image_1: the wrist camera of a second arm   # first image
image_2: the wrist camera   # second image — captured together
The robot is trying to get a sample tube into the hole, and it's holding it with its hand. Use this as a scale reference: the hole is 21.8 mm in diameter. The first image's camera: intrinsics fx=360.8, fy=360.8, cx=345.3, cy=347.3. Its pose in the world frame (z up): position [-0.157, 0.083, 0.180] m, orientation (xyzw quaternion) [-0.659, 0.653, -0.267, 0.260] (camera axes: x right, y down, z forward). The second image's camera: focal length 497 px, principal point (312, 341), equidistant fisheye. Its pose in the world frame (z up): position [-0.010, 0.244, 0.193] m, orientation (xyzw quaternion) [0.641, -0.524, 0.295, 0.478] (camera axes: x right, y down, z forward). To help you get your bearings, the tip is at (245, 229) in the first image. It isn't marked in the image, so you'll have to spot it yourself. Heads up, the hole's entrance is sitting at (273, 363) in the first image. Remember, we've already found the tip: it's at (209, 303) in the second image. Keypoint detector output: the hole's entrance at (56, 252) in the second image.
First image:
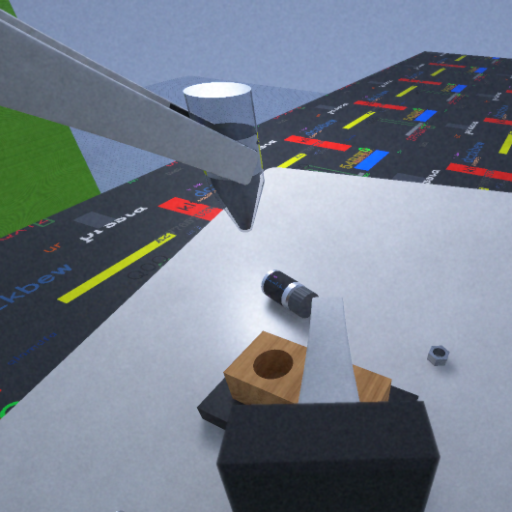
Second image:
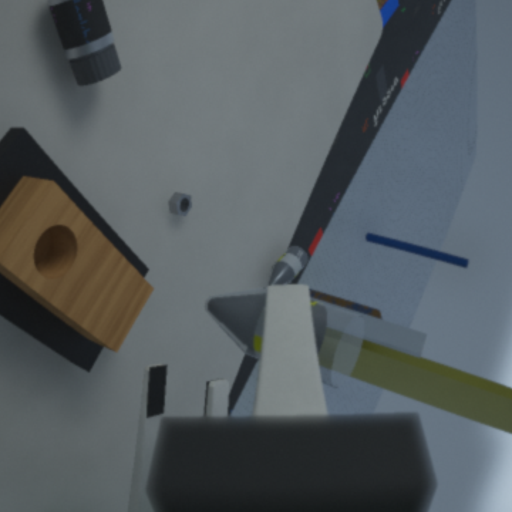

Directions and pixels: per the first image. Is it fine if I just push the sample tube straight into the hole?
Yes. It's lined up and straight, so push it straight in.
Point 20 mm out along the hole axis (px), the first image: (268, 337)
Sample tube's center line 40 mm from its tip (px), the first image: (221, 110)
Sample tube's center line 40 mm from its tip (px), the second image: (329, 345)
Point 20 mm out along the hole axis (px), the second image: (86, 262)
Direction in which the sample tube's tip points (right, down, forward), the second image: [-0.88, -0.31, 0.37]
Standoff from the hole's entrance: 79.6 mm
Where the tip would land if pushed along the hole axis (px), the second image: (55, 251)
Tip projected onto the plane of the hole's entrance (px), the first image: (272, 363)
